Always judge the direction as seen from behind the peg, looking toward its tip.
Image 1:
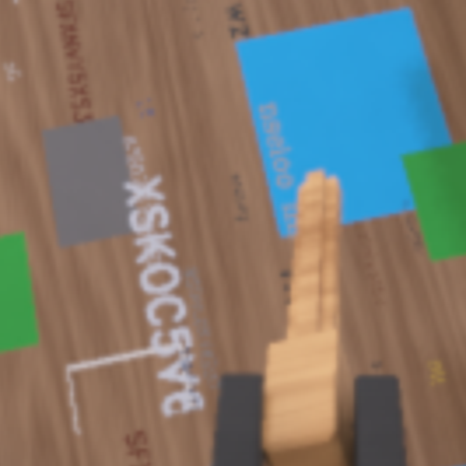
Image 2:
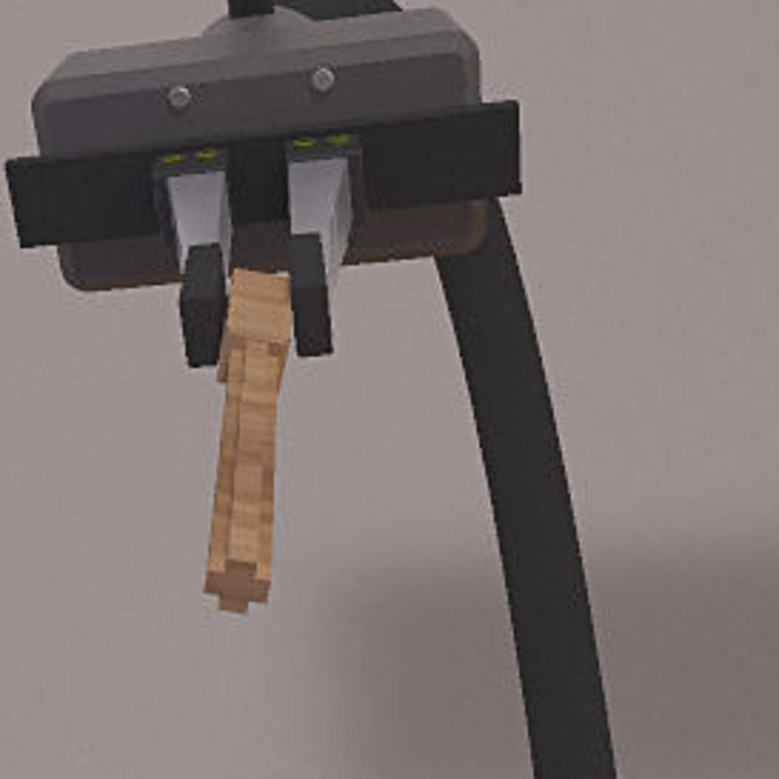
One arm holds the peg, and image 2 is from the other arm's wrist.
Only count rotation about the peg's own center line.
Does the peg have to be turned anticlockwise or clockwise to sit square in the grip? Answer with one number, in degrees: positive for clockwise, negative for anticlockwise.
17
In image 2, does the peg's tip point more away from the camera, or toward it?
Toward
